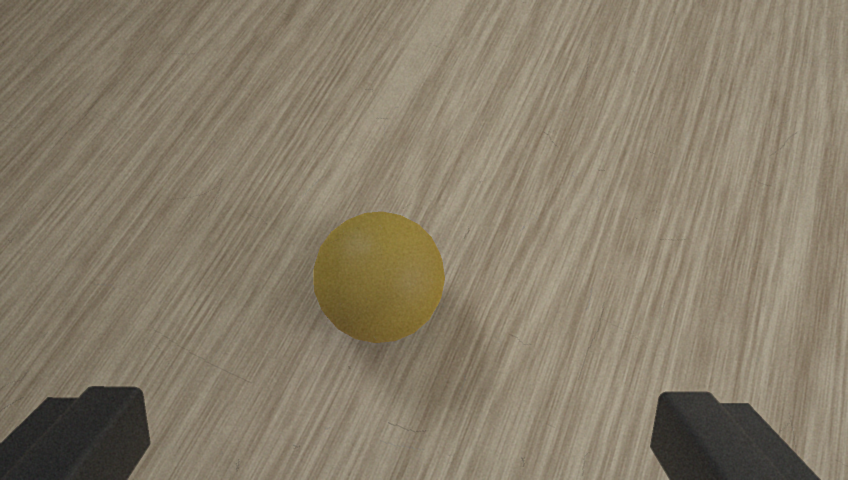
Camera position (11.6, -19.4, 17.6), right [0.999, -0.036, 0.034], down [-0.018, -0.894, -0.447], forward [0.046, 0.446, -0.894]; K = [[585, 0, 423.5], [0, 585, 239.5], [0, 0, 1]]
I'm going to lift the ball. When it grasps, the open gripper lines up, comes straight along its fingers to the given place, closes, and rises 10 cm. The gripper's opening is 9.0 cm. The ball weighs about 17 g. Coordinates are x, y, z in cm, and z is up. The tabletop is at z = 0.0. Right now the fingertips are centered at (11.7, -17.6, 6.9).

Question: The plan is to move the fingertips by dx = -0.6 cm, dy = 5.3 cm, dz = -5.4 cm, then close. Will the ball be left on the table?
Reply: No.

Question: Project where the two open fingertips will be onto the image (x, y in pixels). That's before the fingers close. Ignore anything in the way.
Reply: (230, 267) and (529, 272)

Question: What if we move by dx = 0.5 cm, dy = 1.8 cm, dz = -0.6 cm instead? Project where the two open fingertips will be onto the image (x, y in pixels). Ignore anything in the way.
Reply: (203, 329) and (648, 334)

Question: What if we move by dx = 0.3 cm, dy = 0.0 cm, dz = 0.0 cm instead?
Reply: (165, 416) and (669, 420)

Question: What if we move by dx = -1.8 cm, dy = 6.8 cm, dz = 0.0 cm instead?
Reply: (116, 112) and (512, 120)

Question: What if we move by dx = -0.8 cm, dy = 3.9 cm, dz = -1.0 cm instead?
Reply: (156, 244) and (563, 250)

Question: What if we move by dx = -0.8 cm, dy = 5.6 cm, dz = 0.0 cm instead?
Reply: (156, 154) and (566, 163)
